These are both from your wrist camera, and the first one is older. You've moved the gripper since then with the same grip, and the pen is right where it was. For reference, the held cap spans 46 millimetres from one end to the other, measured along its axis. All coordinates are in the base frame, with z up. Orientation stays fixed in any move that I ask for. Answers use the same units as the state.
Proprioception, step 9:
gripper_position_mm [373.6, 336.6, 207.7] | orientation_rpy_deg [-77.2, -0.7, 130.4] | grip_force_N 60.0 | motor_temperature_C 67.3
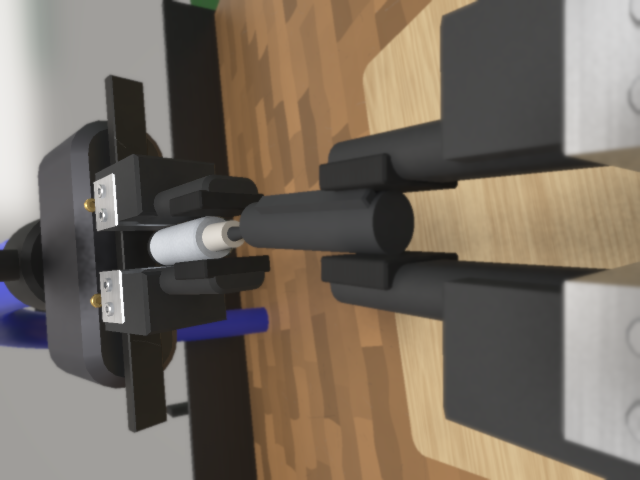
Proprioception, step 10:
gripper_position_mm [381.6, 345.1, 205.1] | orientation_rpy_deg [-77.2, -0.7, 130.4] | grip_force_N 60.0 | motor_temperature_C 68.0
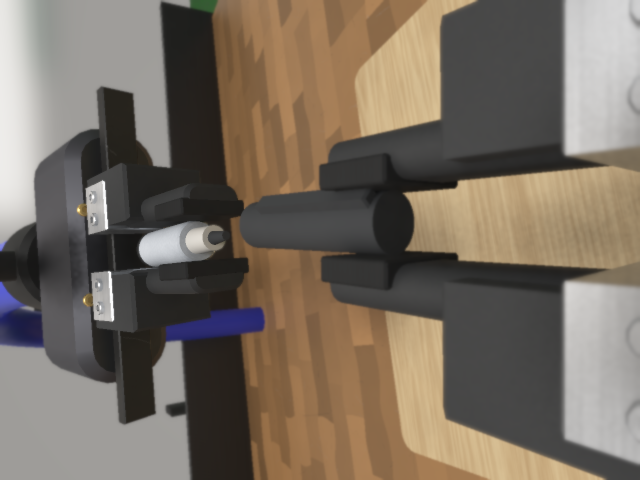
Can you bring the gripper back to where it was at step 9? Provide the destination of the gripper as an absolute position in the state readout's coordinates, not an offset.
[373.6, 336.6, 207.7]
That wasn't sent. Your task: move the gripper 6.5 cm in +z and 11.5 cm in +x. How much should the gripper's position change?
[115.0, 0.0, 65.0]
